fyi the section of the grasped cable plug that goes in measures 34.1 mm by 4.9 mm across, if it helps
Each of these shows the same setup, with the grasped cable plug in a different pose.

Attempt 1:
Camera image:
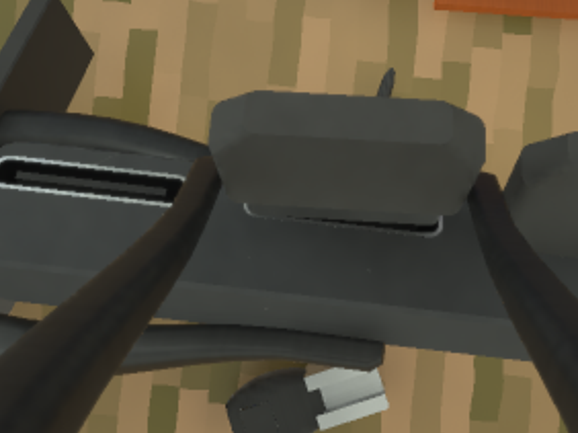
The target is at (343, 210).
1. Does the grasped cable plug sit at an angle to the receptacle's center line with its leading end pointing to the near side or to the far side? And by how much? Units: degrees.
far side, 12.5°
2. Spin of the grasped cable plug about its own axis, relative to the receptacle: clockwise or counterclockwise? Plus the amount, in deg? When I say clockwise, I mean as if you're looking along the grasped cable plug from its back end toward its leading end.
counterclockwise, 2.8°
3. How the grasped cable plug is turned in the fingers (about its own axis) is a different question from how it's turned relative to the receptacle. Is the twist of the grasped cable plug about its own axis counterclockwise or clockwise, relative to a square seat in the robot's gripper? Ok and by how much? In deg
0.0°

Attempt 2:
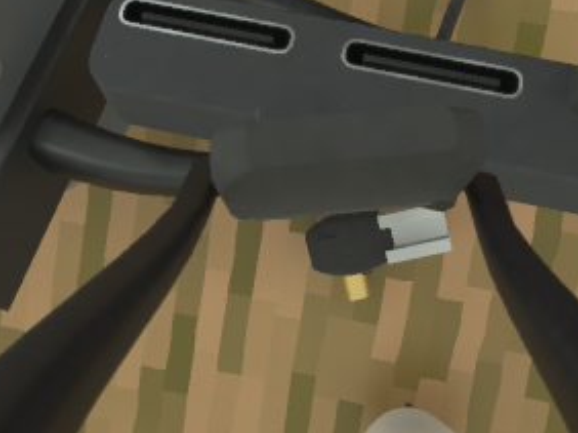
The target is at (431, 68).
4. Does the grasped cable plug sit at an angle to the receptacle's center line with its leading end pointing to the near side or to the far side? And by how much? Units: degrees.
far side, 6.6°
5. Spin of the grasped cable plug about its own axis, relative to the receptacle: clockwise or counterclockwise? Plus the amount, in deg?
counterclockwise, 17.8°
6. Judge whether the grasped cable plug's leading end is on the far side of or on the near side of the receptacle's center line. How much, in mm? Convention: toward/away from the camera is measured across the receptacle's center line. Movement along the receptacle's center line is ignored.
near side, 31.5 mm
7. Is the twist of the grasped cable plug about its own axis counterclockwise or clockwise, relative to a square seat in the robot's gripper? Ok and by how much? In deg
counterclockwise, 9.1°

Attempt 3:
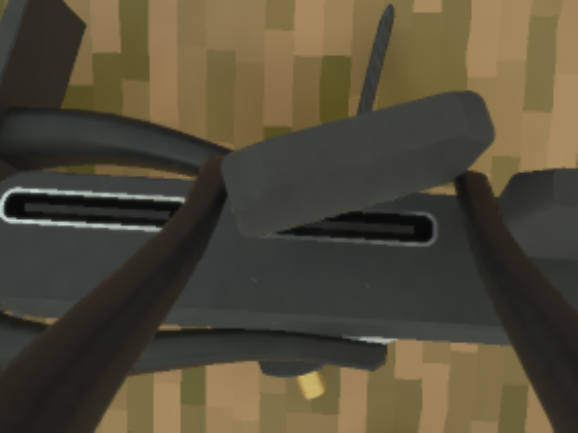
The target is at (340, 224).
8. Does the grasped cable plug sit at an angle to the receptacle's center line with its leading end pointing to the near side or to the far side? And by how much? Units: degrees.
far side, 5.9°
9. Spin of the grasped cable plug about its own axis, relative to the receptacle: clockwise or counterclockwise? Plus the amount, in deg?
counterclockwise, 20.2°
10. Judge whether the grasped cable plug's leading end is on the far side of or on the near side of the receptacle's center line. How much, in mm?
far side, 2.5 mm
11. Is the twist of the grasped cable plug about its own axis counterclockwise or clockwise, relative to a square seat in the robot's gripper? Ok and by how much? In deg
counterclockwise, 20.0°

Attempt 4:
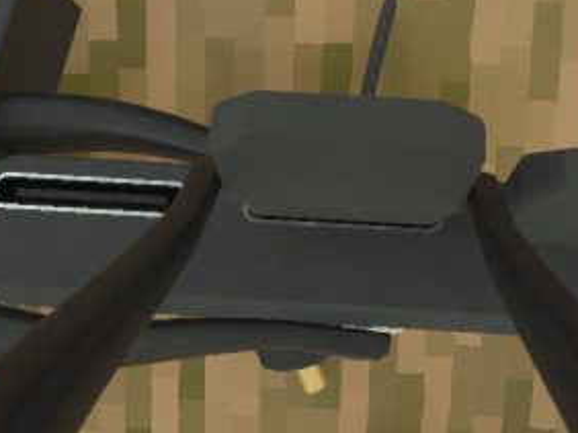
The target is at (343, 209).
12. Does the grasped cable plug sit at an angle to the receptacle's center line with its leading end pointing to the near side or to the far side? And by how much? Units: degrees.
0.0°
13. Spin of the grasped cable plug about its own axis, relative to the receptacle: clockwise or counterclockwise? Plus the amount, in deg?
0.0°
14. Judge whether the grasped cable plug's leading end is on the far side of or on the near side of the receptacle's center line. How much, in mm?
0.0 mm
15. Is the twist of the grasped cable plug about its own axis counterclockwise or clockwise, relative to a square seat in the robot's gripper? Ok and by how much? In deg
0.0°

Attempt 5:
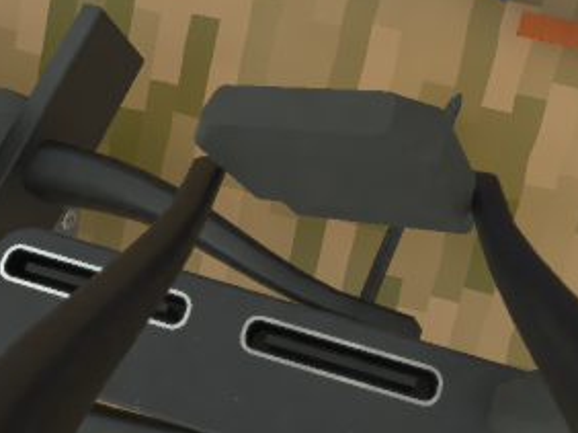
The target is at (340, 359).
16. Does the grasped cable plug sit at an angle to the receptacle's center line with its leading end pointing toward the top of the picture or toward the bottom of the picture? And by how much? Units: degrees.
down, 4.7°
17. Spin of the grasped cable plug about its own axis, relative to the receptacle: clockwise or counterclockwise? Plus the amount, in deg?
counterclockwise, 2.8°
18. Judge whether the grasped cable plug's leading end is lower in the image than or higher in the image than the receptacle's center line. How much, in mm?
higher, 24.6 mm
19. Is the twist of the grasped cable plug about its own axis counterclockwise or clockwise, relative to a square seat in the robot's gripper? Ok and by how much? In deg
clockwise, 10.9°

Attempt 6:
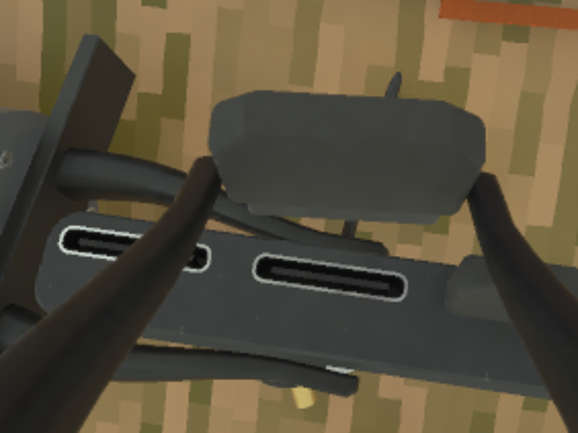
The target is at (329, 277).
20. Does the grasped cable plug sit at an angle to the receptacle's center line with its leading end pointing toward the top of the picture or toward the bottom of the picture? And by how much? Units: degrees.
0.0°
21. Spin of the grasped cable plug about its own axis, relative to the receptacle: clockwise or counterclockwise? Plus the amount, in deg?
counterclockwise, 5.0°
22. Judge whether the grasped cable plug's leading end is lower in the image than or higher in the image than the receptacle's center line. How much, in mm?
higher, 2.9 mm
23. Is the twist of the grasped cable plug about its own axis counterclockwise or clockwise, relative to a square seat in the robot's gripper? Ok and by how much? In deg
0.0°
